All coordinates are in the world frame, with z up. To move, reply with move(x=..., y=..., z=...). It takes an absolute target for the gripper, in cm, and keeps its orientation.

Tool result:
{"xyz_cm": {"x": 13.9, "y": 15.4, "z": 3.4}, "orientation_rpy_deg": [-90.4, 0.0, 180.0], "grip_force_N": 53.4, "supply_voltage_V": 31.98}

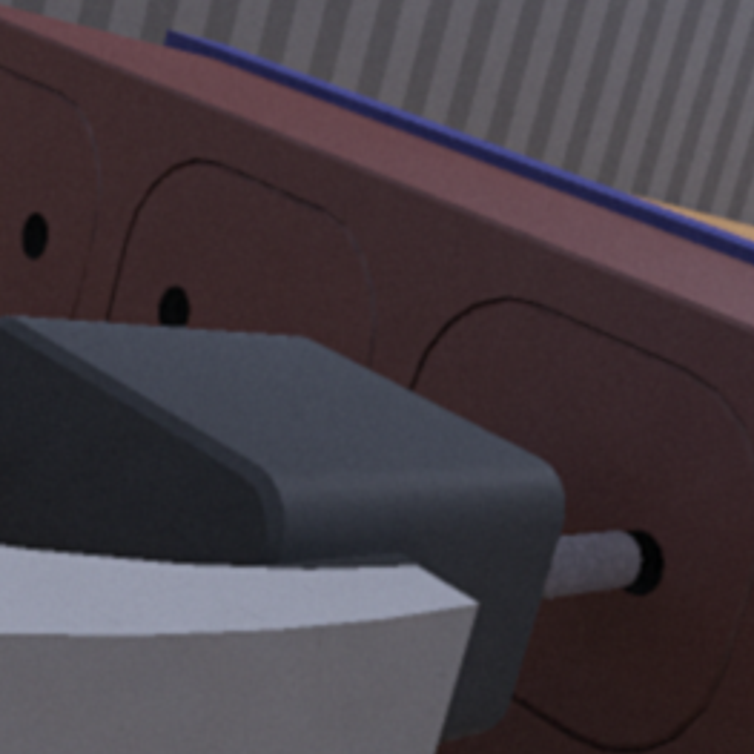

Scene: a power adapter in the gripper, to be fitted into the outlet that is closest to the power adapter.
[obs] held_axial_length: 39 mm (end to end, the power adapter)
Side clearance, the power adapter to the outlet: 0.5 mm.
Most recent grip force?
53.4 N

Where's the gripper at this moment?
{"x": 13.9, "y": 15.4, "z": 3.4}
